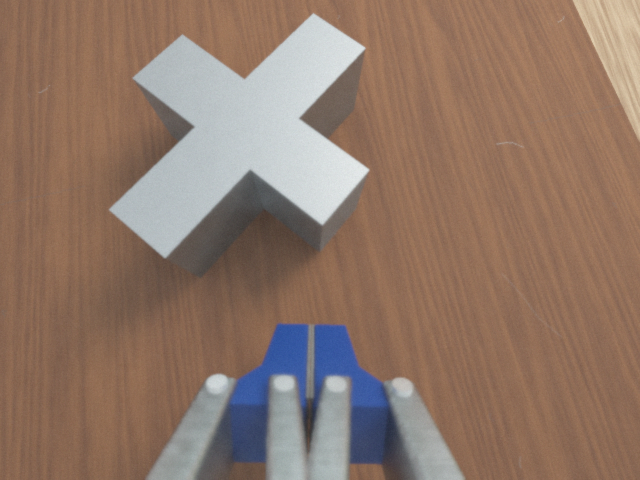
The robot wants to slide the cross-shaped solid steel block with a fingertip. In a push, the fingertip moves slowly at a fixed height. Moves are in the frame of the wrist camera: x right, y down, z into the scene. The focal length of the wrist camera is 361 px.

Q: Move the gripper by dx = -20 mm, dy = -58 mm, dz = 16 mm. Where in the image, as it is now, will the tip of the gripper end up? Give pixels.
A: (257, 171)

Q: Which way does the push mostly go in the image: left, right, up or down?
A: up

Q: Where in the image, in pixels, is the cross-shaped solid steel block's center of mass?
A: (255, 150)

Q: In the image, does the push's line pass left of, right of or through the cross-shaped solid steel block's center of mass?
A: Through it

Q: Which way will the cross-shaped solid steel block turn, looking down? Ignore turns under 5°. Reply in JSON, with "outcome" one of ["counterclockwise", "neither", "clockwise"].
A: {"outcome": "neither"}

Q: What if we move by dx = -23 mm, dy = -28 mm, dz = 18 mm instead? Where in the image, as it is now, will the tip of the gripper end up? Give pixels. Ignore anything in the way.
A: (250, 257)

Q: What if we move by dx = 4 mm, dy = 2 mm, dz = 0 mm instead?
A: (324, 354)

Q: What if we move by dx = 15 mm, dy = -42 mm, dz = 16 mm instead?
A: (353, 218)

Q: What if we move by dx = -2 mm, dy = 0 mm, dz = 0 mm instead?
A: (305, 346)

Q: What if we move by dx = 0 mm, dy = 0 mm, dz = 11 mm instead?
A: (311, 338)

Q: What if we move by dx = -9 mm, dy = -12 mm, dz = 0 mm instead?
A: (282, 311)
